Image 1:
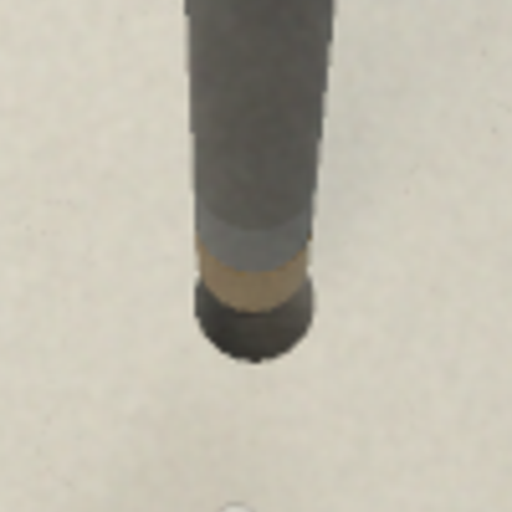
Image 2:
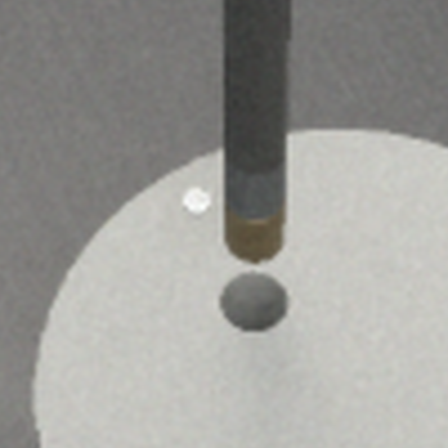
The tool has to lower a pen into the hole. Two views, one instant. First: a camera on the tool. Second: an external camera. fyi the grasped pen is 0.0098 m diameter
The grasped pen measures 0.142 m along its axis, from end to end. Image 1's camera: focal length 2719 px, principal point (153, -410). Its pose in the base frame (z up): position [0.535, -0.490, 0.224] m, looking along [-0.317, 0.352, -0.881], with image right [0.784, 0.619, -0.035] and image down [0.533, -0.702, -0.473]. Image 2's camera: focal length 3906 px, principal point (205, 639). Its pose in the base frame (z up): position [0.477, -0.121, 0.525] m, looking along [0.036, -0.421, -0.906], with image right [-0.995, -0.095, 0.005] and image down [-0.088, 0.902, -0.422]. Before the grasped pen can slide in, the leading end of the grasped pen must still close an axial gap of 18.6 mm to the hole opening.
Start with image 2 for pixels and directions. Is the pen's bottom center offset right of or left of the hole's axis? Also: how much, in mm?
left, 0.3 mm
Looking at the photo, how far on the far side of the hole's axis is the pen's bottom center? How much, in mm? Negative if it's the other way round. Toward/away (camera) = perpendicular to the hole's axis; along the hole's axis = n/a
0.6
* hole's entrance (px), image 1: (254, 300)
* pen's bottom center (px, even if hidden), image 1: (252, 257)
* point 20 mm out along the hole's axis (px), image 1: (253, 245)
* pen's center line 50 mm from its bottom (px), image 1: (257, 79)
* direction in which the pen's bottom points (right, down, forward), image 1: [0.02, 0.47, 0.88]
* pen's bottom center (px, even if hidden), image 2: (254, 240)
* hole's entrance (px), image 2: (254, 302)
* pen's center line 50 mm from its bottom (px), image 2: (256, 66)
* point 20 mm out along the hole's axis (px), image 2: (256, 239)
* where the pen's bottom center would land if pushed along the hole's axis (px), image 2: (252, 298)
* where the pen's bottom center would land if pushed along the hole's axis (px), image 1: (253, 308)
